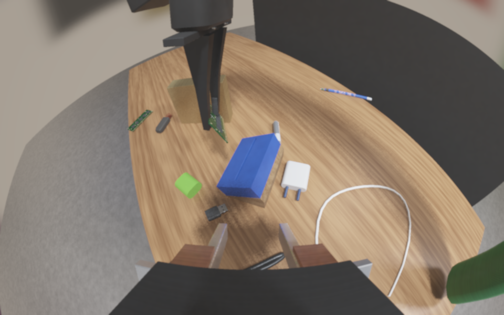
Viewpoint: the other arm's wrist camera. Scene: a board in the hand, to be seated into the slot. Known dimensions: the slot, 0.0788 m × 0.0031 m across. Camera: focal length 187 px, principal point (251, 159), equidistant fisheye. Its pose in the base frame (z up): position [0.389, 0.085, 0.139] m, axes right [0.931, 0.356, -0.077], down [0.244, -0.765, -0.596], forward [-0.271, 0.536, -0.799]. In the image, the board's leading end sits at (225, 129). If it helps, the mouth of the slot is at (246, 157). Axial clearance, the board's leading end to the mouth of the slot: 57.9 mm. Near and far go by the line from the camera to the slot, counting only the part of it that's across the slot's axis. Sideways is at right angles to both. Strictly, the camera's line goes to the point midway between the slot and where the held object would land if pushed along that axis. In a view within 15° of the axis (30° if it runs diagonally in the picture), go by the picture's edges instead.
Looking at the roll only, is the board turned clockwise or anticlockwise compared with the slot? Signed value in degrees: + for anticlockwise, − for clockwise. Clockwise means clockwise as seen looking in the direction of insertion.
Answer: +39

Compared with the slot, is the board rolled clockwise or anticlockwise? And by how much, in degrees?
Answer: 39 degrees anticlockwise

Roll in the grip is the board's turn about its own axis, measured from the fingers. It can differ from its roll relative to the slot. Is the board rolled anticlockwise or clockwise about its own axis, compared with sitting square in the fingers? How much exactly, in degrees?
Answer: 26 degrees anticlockwise

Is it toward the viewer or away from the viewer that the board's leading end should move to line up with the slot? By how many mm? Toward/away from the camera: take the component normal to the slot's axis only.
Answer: Can't tell exactly from this view: probably between 2 mm away and 13 mm away. I'd look again from closer, or from another side.

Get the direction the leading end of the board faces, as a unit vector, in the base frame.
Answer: [0.54, 0.01, -0.84]

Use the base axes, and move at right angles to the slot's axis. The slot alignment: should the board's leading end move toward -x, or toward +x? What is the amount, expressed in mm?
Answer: 5 mm -x

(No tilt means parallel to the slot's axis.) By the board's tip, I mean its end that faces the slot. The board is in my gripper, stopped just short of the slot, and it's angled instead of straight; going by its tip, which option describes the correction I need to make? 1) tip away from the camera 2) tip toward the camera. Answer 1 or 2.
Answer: 1

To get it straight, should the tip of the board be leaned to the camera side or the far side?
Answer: Lean it 3° to the far side.
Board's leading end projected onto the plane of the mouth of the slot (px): (248, 159)
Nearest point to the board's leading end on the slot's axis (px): (223, 128)
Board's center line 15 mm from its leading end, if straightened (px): (218, 120)
